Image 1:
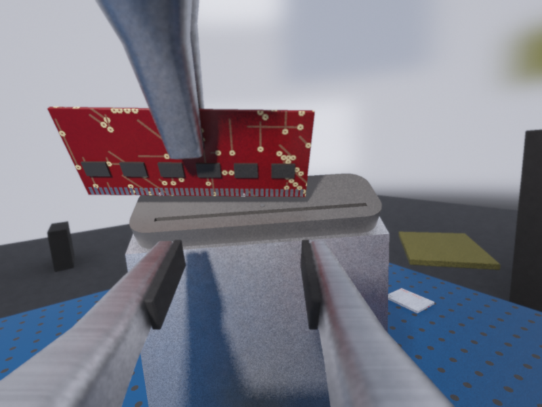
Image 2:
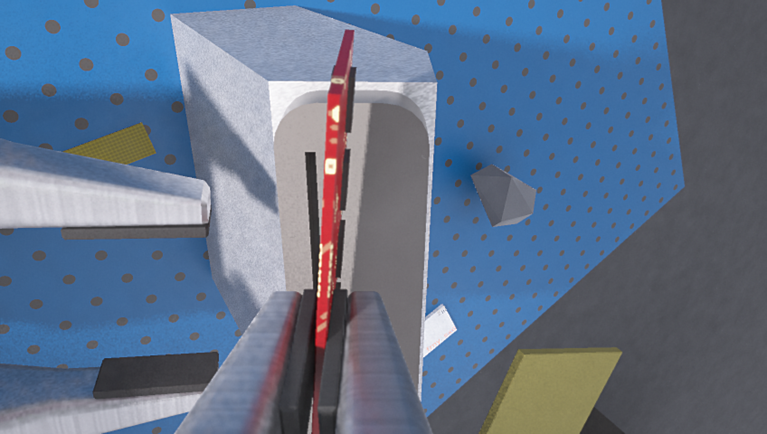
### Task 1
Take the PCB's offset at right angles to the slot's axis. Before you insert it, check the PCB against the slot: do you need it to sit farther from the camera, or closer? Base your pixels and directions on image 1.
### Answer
Closer
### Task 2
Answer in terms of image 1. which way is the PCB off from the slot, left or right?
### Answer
left
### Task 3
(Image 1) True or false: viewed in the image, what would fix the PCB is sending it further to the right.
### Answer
True
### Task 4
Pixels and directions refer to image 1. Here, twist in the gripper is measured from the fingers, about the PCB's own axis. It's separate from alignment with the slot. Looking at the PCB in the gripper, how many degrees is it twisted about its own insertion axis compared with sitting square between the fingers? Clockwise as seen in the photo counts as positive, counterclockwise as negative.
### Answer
5°
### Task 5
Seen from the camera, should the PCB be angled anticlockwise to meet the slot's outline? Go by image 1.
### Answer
Yes
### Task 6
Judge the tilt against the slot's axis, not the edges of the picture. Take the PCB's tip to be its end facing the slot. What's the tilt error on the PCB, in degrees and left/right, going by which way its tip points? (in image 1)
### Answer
2° left
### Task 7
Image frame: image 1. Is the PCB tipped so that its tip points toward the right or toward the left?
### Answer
Its tip points toward the left.
